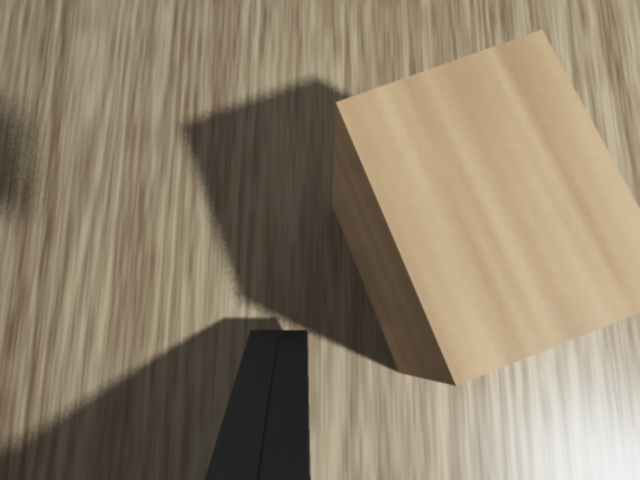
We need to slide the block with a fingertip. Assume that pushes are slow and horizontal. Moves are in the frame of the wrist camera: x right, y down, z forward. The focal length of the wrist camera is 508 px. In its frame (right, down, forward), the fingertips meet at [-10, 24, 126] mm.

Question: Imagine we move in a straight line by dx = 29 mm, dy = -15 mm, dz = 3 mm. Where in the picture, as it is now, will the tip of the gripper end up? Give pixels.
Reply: [396, 275]

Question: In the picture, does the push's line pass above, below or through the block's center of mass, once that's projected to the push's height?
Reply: Through it

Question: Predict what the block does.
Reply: It slides along with almost no turn.

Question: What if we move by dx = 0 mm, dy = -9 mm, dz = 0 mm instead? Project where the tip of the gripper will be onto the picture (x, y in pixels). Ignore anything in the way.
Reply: [280, 300]

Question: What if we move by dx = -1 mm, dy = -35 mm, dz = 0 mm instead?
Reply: [278, 194]

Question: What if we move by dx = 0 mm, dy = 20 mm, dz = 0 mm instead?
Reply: [280, 417]

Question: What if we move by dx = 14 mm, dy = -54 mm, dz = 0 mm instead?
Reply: [337, 119]
